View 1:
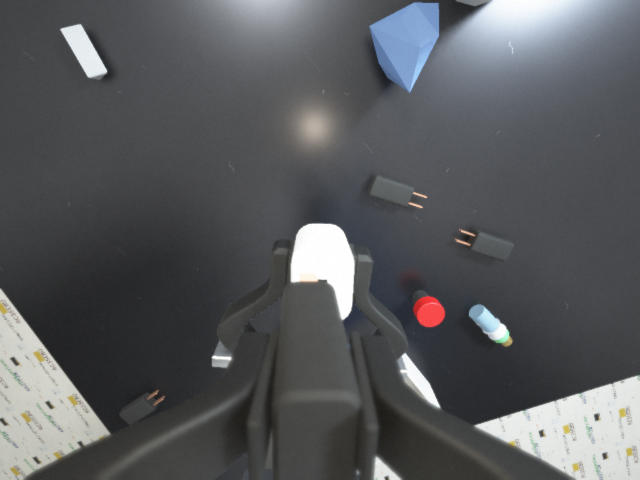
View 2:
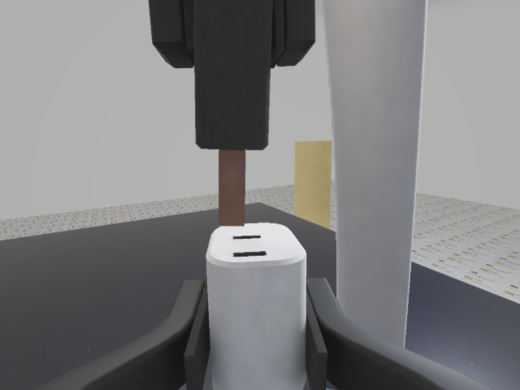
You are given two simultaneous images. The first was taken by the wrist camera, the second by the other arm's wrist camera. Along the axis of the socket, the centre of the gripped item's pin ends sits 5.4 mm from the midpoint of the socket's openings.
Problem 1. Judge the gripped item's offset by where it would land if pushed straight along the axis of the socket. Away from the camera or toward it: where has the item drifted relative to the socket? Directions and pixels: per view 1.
Toward it
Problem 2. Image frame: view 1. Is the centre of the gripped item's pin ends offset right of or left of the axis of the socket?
Left
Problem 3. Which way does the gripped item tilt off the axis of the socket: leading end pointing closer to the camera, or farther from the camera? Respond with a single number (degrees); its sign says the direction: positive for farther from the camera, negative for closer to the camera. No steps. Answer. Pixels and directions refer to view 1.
-2
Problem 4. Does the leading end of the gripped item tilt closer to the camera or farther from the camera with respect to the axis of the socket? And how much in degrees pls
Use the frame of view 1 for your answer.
2 degrees closer
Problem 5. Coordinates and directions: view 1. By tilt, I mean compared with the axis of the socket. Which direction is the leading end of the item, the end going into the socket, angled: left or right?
left
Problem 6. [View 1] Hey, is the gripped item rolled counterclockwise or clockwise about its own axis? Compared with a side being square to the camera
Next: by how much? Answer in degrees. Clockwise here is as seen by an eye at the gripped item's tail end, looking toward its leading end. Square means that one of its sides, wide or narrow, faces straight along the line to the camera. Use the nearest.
4 degrees clockwise
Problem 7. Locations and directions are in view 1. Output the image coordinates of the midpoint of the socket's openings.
(317, 297)
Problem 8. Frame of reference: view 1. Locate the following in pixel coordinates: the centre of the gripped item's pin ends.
(307, 289)
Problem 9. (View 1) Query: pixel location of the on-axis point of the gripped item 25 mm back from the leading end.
(309, 327)
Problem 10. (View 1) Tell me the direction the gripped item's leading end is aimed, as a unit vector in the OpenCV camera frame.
[-0.05, -0.29, 0.96]
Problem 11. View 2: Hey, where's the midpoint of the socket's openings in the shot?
(248, 244)
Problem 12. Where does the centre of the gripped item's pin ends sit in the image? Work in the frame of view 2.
(231, 219)
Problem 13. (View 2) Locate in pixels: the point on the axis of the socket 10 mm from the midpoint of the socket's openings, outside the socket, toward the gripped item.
(247, 205)
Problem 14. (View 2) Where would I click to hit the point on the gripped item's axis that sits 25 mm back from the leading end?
(232, 123)
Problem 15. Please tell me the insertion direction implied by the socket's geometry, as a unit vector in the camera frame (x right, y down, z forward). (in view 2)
[0.02, 0.99, 0.13]
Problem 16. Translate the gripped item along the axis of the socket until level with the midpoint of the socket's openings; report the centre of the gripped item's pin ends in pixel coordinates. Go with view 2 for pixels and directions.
(232, 238)
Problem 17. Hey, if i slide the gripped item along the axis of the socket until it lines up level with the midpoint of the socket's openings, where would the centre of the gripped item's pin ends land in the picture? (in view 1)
(307, 284)
